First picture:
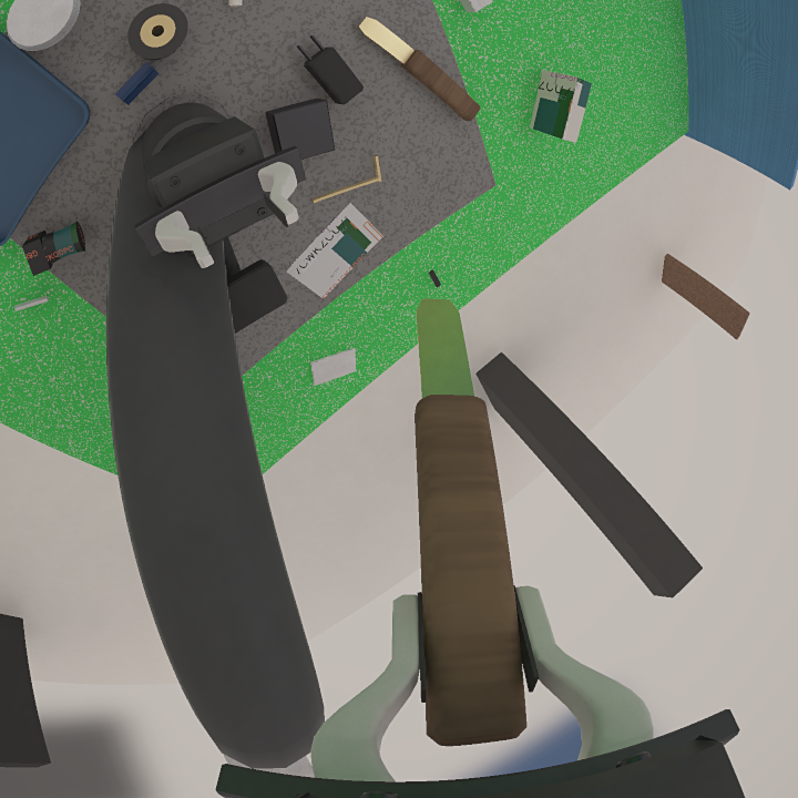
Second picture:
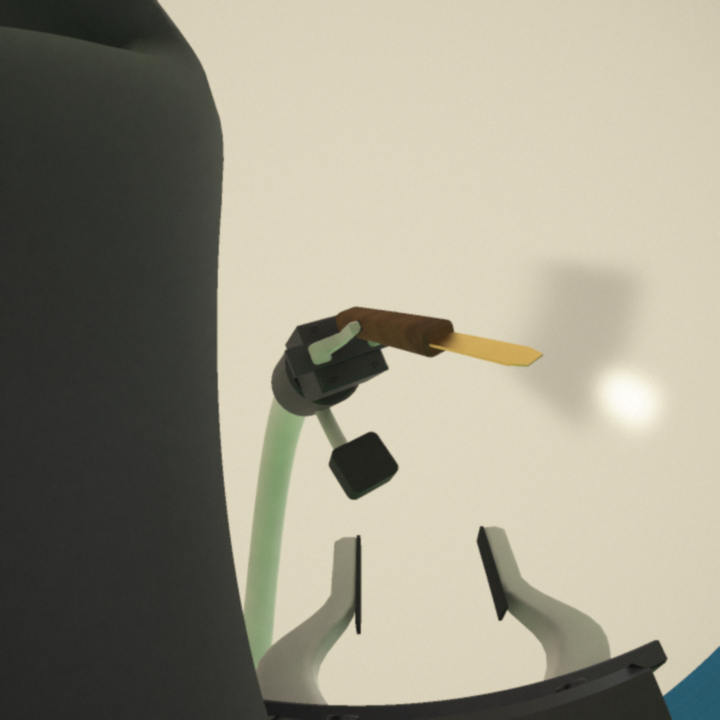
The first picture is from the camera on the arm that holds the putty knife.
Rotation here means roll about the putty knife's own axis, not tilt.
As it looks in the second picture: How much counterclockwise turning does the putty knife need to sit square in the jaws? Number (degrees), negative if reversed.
-6
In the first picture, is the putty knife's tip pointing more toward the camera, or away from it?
away
